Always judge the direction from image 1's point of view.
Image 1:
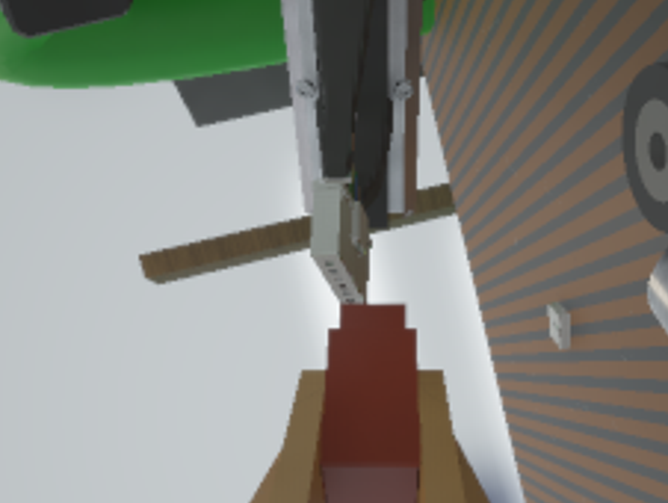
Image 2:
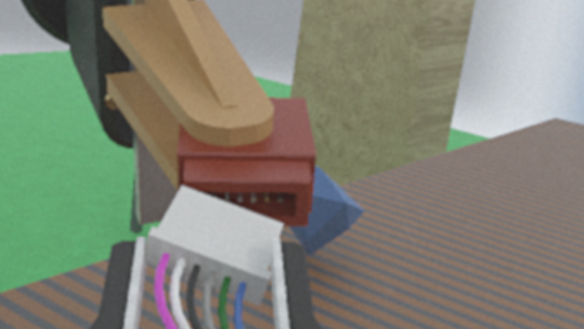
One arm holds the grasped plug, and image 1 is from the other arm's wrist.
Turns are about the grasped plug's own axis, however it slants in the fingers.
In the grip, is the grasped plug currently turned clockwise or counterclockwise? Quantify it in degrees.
counterclockwise, 14 degrees
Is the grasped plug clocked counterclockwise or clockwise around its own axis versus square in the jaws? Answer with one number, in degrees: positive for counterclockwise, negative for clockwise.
14
